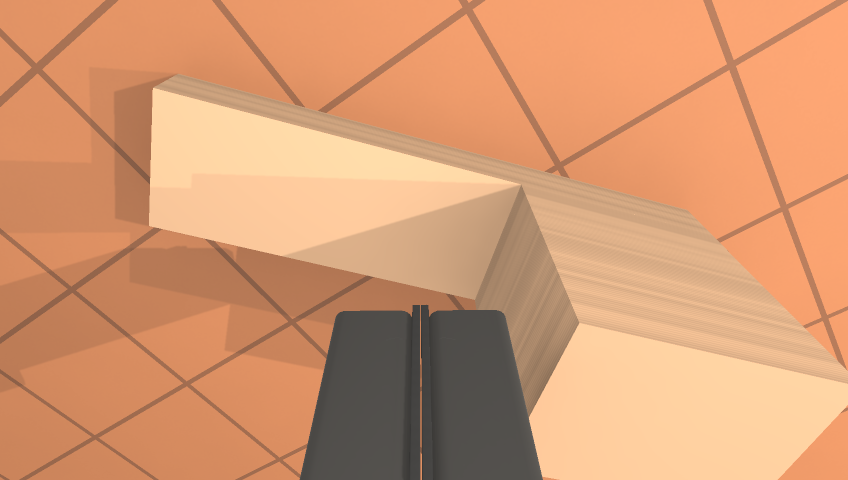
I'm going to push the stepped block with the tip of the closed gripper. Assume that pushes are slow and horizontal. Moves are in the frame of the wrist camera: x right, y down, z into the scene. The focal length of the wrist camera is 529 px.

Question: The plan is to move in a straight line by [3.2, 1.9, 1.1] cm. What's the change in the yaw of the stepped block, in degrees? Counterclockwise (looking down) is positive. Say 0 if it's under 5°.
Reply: 13

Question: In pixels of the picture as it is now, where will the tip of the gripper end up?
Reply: [570, 422]

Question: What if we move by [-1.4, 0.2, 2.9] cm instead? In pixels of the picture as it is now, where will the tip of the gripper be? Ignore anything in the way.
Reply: [365, 326]

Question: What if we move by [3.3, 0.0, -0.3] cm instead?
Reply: [597, 344]

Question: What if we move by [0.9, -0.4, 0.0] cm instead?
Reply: [467, 321]

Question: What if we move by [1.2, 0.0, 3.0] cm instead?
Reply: [470, 319]
